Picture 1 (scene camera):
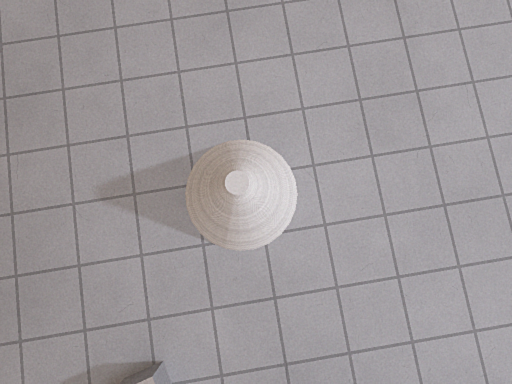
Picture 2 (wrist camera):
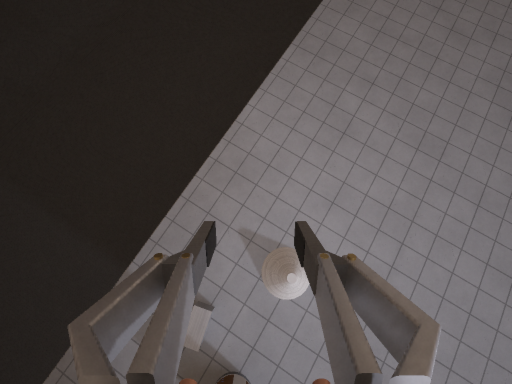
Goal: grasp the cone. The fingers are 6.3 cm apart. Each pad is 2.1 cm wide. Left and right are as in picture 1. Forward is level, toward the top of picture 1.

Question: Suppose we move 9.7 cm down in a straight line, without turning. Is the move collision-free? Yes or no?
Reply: Yes
